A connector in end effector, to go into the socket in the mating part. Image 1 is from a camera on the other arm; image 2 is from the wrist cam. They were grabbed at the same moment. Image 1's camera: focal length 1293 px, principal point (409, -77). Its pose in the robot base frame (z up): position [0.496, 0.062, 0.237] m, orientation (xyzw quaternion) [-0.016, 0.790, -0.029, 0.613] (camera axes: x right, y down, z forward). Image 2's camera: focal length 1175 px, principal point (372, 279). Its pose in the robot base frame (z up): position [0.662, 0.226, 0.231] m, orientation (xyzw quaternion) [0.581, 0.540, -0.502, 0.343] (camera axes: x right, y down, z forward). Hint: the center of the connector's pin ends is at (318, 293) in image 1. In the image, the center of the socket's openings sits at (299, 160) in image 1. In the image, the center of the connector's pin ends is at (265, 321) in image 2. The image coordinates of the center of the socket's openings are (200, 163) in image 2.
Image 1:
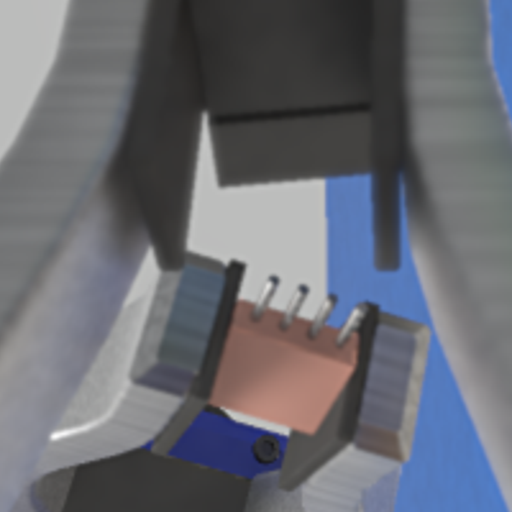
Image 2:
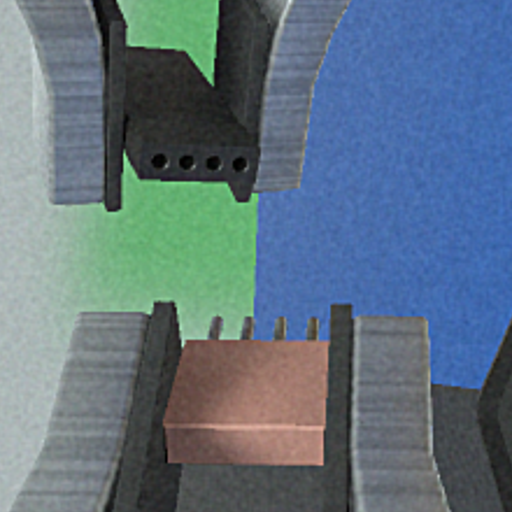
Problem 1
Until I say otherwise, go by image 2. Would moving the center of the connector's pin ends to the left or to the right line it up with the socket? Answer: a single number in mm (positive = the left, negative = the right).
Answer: -1
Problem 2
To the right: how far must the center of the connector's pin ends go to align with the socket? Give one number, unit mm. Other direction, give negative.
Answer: 1
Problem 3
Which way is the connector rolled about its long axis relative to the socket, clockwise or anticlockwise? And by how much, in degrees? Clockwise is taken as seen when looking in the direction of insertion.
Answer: anticlockwise, 11°
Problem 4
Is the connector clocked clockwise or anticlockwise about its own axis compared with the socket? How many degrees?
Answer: anticlockwise, 11°
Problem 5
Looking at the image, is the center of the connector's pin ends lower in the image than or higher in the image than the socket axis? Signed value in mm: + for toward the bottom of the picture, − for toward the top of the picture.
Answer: 6
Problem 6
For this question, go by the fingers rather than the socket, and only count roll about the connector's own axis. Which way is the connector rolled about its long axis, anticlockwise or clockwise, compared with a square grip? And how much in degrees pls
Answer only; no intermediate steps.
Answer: 0°
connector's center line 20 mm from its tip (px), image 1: (265, 389)
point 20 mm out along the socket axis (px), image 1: (312, 288)
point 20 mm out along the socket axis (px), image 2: (246, 234)
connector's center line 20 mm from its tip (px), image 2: (248, 427)
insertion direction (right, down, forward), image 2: [-0.37, -0.48, 0.80]
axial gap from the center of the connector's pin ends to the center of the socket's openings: 29 mm
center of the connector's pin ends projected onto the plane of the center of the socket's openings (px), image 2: (197, 207)
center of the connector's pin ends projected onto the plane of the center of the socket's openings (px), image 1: (300, 113)
